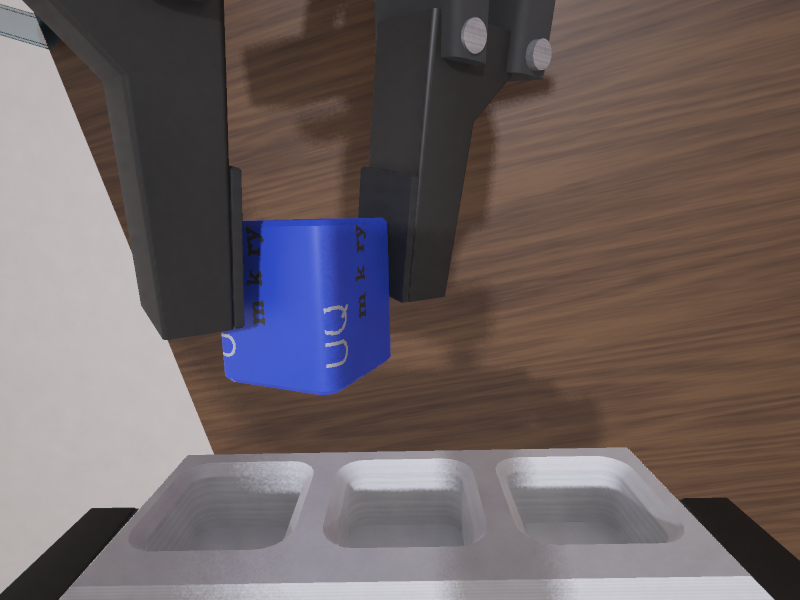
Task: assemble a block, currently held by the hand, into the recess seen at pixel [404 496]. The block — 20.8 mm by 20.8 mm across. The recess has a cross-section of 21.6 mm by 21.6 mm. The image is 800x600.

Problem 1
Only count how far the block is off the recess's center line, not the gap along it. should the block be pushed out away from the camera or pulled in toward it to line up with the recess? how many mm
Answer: pulled in toward the camera, 2 mm

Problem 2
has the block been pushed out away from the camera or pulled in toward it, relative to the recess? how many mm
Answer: pushed out away from the camera, 2 mm

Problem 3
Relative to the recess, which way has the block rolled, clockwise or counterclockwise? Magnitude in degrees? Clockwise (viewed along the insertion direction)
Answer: 24° clockwise

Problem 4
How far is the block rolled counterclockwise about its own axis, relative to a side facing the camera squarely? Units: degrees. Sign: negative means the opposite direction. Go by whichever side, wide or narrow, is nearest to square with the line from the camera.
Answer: -35

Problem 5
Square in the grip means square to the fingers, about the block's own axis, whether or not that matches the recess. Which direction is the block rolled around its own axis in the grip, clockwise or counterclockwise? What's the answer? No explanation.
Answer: counterclockwise
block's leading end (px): (312, 368)
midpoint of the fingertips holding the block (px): (308, 299)
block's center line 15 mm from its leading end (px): (307, 277)
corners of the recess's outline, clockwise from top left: (348, 465), (460, 463), (477, 537), (332, 539)
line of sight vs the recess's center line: 58°
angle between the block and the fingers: 10°
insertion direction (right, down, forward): [0.02, 0.98, 0.18]
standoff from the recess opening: 23 mm
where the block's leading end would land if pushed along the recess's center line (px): (319, 497)
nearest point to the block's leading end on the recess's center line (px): (402, 367)
